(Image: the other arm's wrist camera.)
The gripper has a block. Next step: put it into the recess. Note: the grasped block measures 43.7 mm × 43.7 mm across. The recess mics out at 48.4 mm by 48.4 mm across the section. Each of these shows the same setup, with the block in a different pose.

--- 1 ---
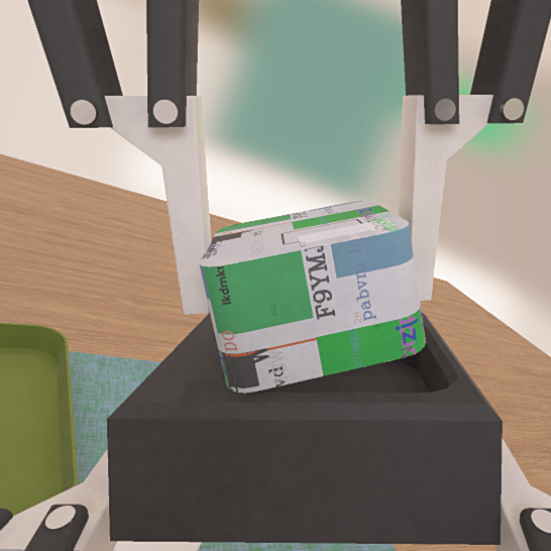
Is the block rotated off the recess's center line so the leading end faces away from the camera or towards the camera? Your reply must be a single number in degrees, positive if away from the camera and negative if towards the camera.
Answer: 7

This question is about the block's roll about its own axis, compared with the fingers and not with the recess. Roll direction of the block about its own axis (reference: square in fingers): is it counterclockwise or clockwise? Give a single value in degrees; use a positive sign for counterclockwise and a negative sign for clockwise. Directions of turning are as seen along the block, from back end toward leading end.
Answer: 1

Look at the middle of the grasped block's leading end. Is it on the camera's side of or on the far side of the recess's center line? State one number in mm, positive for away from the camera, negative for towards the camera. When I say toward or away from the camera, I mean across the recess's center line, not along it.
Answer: -4.1
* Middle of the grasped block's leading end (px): x=319, y=329
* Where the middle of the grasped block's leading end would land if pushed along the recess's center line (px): x=319, y=352

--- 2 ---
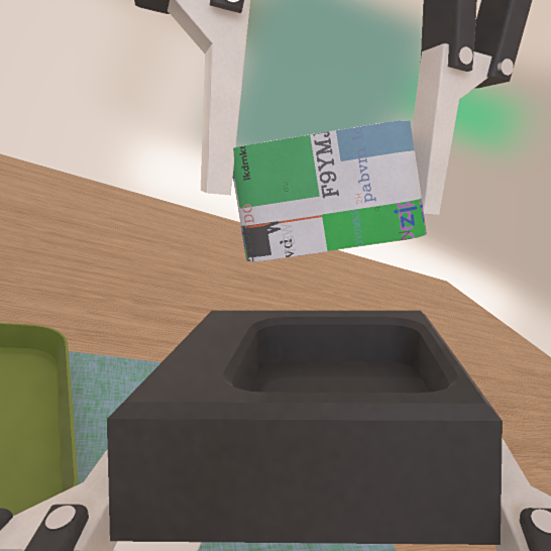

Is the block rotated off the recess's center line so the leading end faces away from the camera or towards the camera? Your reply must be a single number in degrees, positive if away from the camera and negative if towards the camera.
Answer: 0

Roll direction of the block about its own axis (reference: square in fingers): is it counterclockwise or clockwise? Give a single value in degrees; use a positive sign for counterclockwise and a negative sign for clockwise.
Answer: -27

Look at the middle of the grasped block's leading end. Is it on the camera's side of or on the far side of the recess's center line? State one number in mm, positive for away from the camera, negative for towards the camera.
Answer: 8.0
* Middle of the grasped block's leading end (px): x=337, y=238
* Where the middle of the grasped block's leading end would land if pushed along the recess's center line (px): x=337, y=335

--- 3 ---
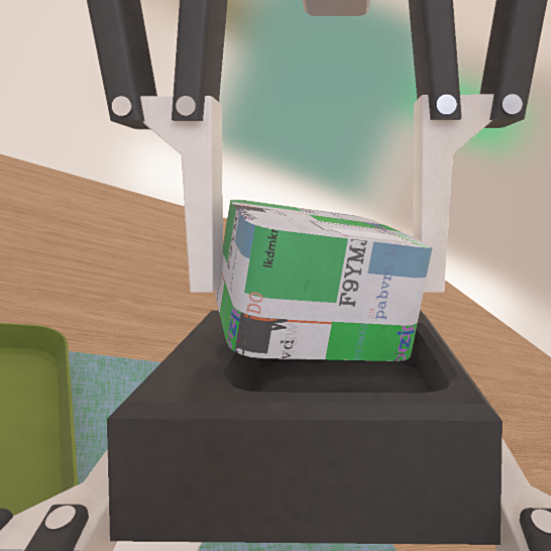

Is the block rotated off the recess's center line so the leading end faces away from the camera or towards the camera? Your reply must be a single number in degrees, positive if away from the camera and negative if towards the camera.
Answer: 3

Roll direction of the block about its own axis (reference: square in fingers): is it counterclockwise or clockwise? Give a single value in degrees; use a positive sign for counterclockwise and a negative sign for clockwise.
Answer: 19

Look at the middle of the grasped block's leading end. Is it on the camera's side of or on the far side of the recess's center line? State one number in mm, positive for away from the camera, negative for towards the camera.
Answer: 0.6
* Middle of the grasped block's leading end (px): x=305, y=320
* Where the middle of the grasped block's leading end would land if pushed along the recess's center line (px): x=305, y=345

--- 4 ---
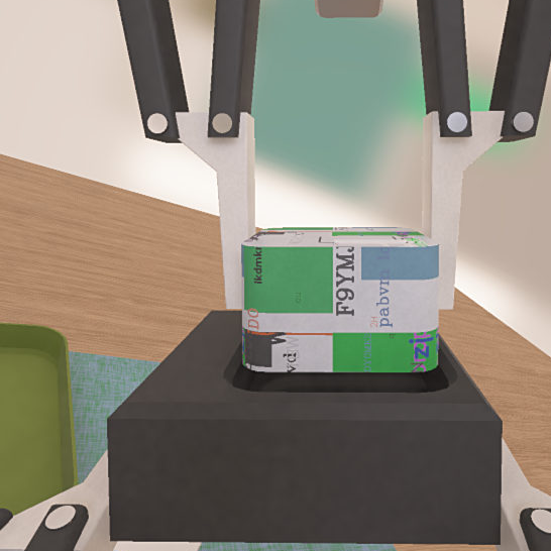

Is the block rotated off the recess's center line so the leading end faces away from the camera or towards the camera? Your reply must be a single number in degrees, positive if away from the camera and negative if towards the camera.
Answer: 0

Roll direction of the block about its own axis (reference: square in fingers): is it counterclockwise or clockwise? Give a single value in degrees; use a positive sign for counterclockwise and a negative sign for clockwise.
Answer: 0

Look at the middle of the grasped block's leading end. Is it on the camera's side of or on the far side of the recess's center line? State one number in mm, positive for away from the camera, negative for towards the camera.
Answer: 0.0
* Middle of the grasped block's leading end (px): x=338, y=337
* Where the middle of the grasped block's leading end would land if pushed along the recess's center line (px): x=338, y=346

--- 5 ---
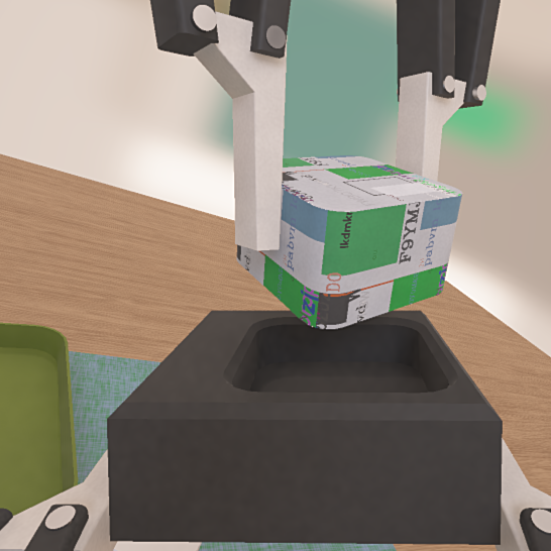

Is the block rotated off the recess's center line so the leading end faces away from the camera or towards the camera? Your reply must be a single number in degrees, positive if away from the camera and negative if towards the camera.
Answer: 15

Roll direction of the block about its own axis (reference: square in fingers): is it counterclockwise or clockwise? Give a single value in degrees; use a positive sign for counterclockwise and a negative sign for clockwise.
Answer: 1

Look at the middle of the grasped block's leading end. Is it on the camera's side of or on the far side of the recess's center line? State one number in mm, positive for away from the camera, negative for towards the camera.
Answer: 6.4
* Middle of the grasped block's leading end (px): x=337, y=271
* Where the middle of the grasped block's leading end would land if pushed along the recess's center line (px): x=337, y=337

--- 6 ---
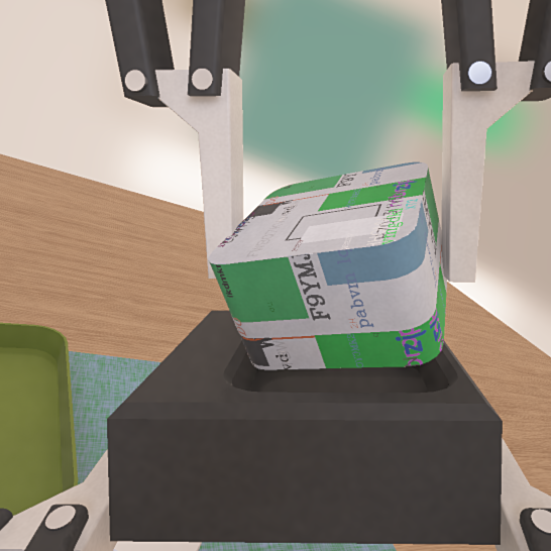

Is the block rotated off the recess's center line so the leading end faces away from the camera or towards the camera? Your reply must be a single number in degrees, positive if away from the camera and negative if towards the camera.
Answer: 19

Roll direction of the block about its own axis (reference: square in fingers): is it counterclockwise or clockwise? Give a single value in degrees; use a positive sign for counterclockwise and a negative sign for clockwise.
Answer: -11

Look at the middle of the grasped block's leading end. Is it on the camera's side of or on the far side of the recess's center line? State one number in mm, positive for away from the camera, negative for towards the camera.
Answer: -5.3
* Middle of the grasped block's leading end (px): x=355, y=304
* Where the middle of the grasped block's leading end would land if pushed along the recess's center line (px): x=355, y=354

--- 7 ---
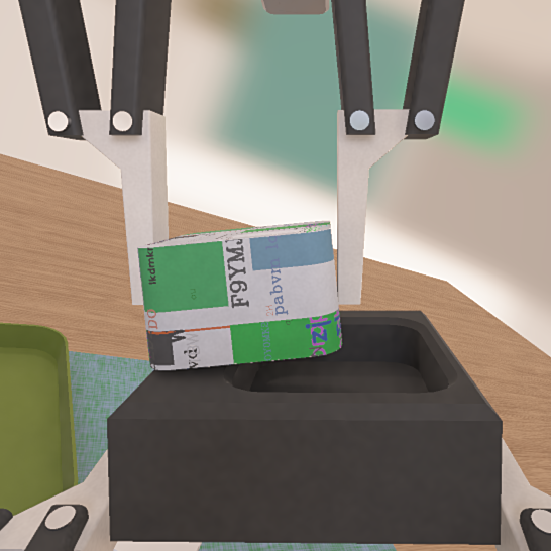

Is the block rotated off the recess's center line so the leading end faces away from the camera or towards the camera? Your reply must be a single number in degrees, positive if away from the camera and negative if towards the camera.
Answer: -2

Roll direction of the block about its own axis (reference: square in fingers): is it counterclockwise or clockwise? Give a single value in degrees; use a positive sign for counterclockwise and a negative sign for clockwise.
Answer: 0

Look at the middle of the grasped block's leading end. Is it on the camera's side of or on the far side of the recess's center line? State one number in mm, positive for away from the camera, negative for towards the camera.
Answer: 2.9
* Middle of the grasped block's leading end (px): x=257, y=332
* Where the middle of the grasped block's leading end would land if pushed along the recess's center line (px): x=257, y=344
